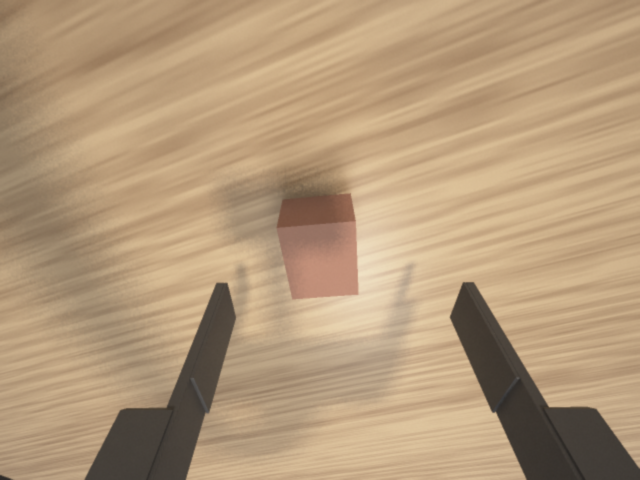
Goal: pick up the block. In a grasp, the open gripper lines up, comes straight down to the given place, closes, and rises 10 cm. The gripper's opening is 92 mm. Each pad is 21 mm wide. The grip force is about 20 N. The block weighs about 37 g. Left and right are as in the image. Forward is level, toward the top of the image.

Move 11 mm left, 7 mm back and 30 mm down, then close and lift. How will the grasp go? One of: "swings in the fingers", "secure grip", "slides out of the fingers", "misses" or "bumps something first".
secure grip

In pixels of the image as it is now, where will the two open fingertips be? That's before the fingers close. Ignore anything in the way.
[227, 266] and [409, 266]
